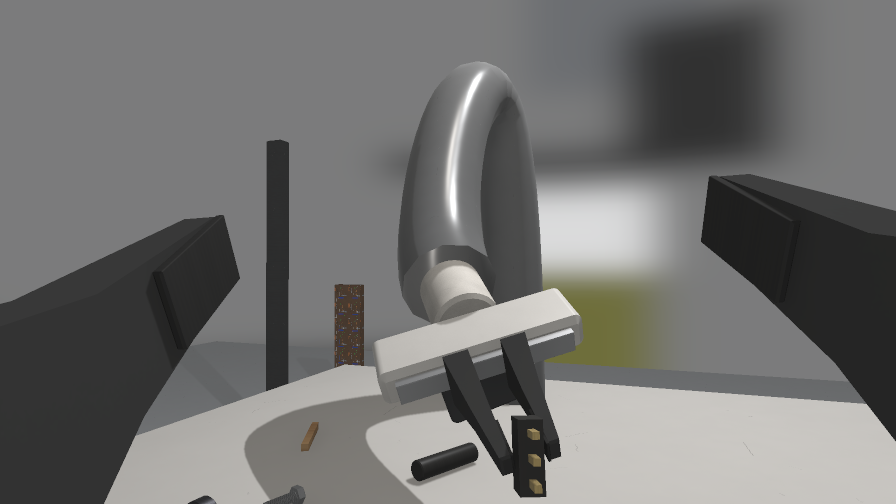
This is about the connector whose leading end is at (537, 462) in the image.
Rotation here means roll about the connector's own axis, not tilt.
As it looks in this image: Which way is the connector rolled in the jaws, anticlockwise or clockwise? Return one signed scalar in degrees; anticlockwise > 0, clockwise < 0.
-16
